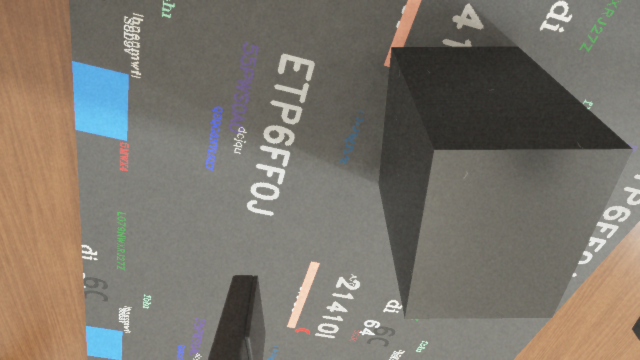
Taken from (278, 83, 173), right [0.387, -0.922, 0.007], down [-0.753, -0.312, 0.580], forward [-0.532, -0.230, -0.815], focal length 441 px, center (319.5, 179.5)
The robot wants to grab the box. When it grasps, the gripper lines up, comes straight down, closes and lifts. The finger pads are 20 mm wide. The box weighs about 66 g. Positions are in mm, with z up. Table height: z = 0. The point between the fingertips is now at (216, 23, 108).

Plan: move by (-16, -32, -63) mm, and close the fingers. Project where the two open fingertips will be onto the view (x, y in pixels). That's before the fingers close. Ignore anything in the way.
(345, 216) and (575, 213)

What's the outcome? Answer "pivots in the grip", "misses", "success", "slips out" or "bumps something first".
success

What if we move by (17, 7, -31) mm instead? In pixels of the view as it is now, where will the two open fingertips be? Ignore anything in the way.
(268, 164) and (606, 159)
